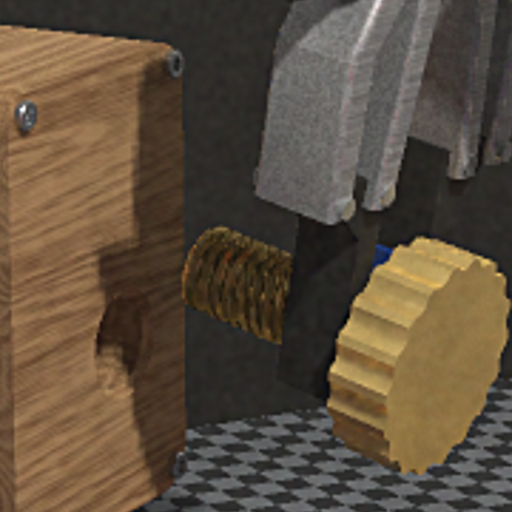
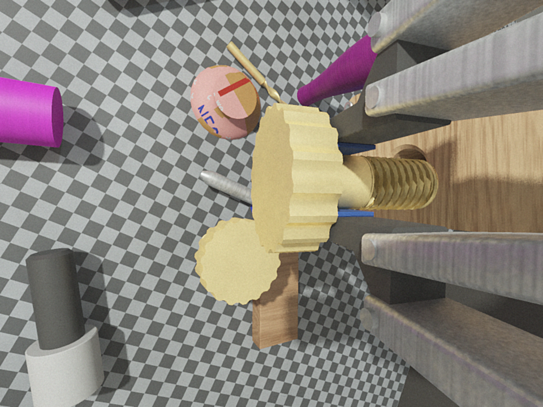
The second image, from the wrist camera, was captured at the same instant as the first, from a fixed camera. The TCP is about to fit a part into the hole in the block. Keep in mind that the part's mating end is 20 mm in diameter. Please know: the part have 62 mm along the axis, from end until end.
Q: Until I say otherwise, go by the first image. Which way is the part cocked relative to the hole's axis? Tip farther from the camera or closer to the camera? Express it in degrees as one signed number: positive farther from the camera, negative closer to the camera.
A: 1
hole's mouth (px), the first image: (124, 343)
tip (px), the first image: (206, 266)
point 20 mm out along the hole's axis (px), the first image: (202, 357)
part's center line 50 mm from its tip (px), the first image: (398, 346)
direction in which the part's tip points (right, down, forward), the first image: [-0.73, -0.28, 0.63]
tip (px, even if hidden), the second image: (418, 184)
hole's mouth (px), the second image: (404, 170)
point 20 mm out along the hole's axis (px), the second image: (375, 172)
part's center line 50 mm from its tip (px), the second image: (301, 180)
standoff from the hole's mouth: 1.75 cm
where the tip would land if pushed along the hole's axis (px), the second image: (444, 182)
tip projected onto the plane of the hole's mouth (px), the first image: (138, 255)
